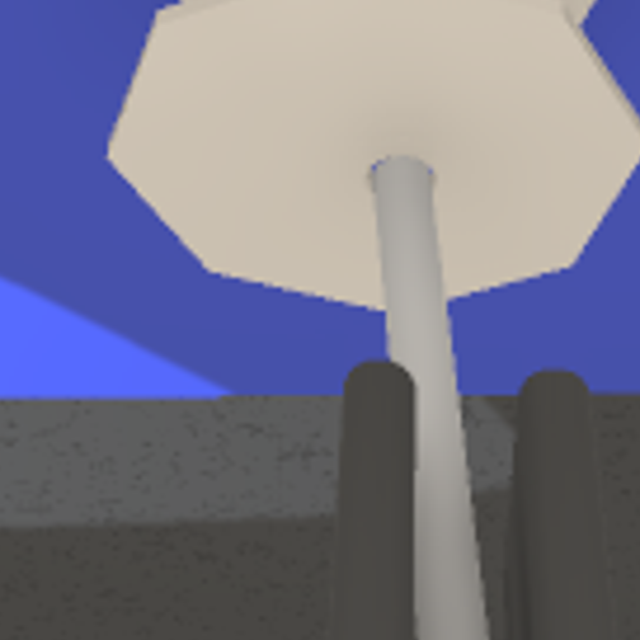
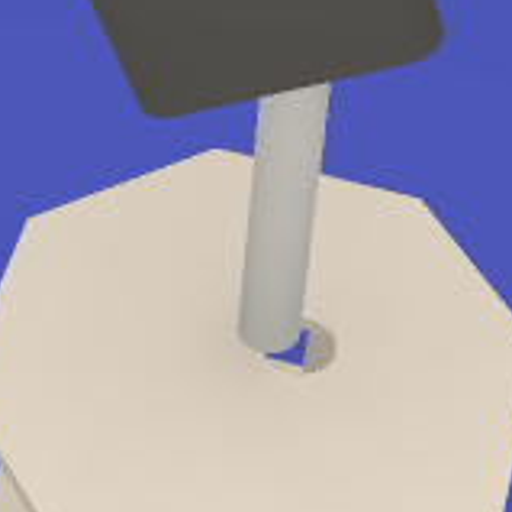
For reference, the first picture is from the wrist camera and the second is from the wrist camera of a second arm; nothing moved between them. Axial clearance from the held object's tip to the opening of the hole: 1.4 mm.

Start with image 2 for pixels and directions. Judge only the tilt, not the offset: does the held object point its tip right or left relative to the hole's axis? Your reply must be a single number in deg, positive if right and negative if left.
1
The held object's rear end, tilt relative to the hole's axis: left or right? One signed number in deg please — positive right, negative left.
-1
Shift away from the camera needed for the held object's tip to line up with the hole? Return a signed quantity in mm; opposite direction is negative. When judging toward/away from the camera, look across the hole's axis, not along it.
0.4
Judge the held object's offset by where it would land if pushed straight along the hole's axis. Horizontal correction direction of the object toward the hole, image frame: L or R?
R
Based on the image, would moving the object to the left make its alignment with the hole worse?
Yes
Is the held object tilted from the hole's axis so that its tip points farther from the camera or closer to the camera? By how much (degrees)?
6° closer
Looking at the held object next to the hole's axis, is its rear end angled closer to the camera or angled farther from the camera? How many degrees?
6° farther
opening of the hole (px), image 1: [401, 180]
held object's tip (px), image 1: [400, 175]
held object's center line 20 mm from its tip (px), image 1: [424, 384]
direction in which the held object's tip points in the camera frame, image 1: [-0.05, -0.68, 0.73]
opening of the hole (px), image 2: [298, 342]
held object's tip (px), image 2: [268, 330]
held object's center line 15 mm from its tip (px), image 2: [285, 178]
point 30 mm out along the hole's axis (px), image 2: [343, 60]
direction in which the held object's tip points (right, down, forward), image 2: [-0.08, 0.76, 0.65]
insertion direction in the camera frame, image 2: [-0.09, 0.67, 0.73]
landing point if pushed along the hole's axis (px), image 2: [267, 342]
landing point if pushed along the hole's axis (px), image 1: [401, 161]
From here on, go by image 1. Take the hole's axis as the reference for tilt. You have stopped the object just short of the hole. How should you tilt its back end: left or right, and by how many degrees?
Left, 7°
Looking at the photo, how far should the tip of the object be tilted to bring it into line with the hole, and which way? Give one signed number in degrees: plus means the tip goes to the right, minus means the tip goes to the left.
7°
